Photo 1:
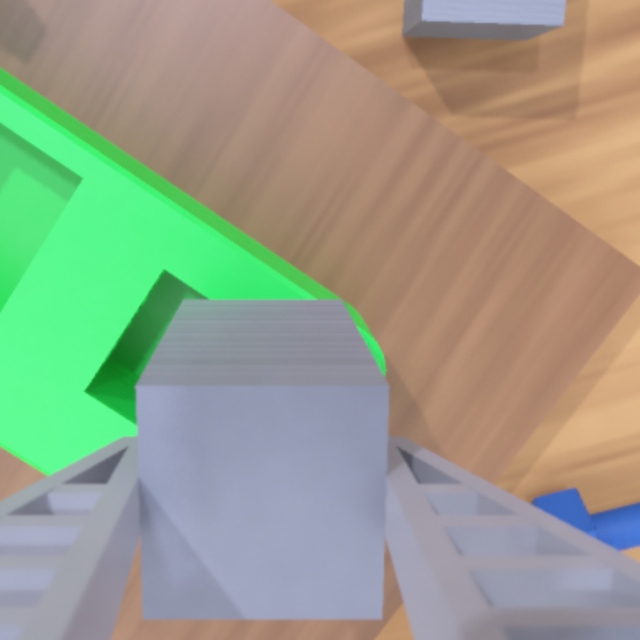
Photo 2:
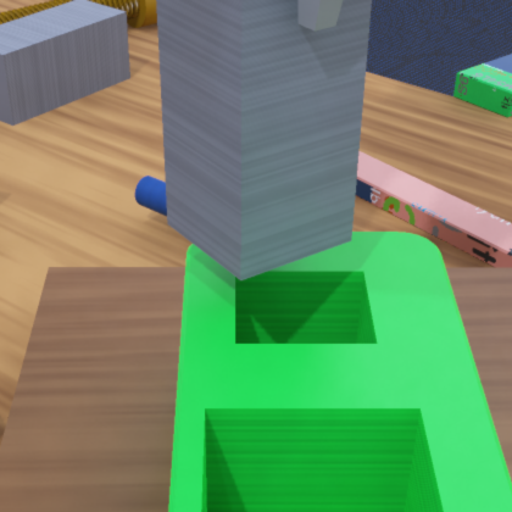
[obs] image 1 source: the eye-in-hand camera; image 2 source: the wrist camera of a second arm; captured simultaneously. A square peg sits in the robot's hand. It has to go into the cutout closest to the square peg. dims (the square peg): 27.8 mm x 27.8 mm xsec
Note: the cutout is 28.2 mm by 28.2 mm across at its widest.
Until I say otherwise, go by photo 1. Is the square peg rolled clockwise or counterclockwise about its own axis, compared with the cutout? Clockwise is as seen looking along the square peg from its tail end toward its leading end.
Counterclockwise
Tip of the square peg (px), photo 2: (258, 232)
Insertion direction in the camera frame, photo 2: [0.00, 0.75, 0.66]
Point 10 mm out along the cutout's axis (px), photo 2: (305, 263)
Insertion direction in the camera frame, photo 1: [0.00, -0.24, 0.97]
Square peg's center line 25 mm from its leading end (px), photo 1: (262, 412)

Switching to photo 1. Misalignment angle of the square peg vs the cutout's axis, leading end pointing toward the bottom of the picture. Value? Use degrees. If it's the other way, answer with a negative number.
0.5

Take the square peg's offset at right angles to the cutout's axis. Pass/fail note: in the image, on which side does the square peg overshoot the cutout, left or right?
Right
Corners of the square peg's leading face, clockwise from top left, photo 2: (167, 224), (273, 190), (351, 240), (240, 280)
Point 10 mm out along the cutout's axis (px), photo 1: (182, 384)
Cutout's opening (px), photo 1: (186, 372)
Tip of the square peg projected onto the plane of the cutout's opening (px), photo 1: (262, 364)
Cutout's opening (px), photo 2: (302, 305)
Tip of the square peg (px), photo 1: (262, 377)

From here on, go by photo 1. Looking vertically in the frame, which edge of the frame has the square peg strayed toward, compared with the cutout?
The top edge

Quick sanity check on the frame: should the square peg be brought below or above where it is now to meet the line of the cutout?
Below
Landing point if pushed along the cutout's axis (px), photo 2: (257, 278)
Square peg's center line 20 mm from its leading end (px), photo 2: (259, 140)

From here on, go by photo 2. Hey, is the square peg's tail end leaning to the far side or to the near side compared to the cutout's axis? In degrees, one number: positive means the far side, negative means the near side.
-0.4

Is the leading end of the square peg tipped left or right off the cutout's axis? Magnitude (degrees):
0.3° right

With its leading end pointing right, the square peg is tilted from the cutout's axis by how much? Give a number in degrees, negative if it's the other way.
0.3
